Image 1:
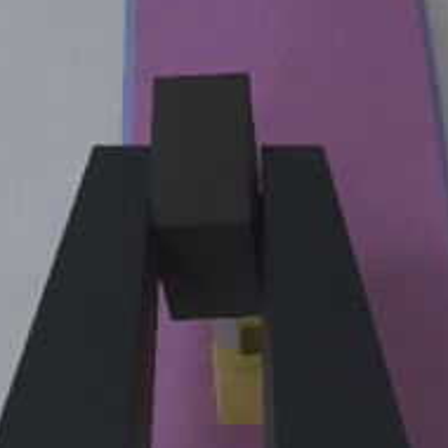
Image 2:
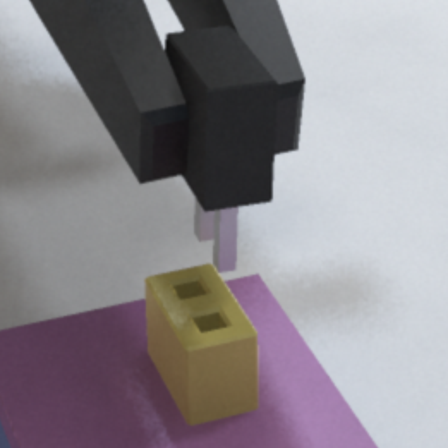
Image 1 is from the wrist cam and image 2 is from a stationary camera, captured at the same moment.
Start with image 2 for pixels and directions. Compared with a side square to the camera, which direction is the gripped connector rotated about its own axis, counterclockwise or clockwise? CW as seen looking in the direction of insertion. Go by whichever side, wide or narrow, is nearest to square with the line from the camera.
counterclockwise
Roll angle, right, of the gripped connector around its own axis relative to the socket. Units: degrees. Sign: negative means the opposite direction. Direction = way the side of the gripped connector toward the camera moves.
-1.3
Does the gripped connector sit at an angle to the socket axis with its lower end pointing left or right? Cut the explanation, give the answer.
left
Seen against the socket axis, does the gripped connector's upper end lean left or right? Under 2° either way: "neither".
right
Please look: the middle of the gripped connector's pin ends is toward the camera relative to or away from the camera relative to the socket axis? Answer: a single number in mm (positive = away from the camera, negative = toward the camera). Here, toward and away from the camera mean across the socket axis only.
3.6
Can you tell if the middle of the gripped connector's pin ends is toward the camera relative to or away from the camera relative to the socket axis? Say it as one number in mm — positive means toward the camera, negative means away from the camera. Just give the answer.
-3.6
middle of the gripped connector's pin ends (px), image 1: [226, 303]
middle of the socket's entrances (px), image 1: [255, 307]
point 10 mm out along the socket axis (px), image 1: [254, 261]
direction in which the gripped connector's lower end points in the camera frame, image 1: [0.06, 0.51, 0.86]
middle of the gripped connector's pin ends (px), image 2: [214, 251]
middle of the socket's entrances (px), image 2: [199, 303]
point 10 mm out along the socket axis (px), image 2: [197, 239]
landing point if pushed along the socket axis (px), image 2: [215, 287]
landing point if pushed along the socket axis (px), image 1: [228, 329]
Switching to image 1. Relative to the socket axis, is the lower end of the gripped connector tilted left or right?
right
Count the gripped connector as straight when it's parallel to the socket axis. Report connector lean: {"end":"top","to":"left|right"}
{"end":"top","to":"left"}
